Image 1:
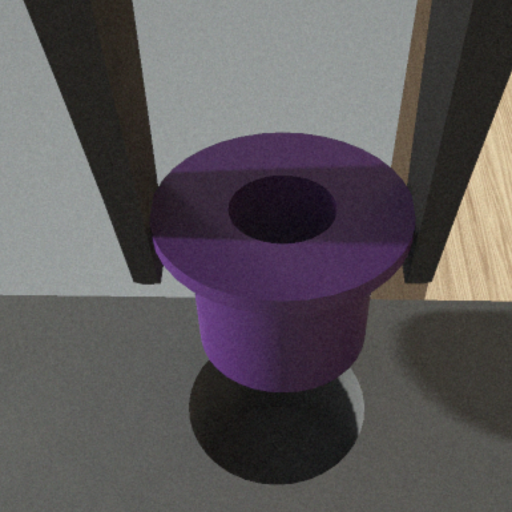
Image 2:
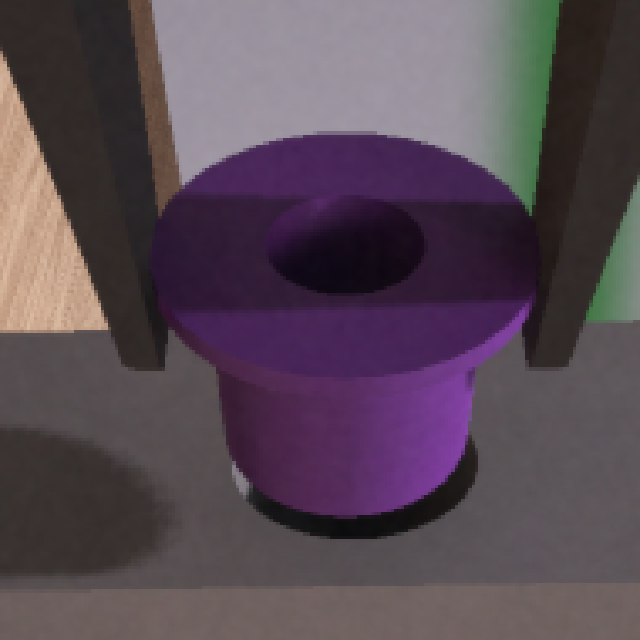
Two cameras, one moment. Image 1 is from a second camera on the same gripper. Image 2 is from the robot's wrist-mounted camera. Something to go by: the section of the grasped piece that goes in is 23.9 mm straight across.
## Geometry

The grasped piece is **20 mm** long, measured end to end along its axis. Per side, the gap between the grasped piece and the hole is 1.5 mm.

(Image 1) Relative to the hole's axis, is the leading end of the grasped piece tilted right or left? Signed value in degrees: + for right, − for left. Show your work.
Leading end at [283, 329]
20 mm back along its center line: [282, 209]
If it were straight, that would be at [286, 228]
The difference has a component of 3.7 px left
At about 8.28 px/mm, that's 3.7 / 8.28 = 0.4 mm
Its rear end leans asin(0.4 / 20) = 1° that way, so its leading end points right
Answer: +1
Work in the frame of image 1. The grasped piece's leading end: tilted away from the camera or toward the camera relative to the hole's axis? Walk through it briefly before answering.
If it were straight, the grasped piece would be seen about 36° from end-on
It's seen about 45° from end-on
Its rear end leans 45 - 36 = 9° away from the camera, so its leading end points toward the camera
Answer: toward
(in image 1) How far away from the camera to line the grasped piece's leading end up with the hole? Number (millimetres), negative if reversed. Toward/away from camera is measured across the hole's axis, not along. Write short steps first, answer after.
Image 1: leading end at [283, 329], hole at [276, 404]
Image 2: leading end at [345, 424], hole at [355, 457]
Let g be the gap along the axis, d the offset away from image 1's camera, and s the offset to the right in image 1
s ≈ 0.7 mm
In image 1 it looks 10.9 mm out along the axis: 0.51 g + 0.86 d - 0.01 s = 10.9
In image 2 it looks 3.3 mm out along the axis: 0.8 g - 0.6 d + 0.02 s = 3.3
Solving: g = 9.4 mm, d = 7.1 mm
Answer: -7.1
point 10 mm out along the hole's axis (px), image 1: [277, 368]
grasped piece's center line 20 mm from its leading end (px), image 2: [345, 245]
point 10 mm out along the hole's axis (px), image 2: [353, 378]
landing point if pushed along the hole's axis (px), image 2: [347, 499]
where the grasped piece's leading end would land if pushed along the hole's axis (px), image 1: [281, 365]
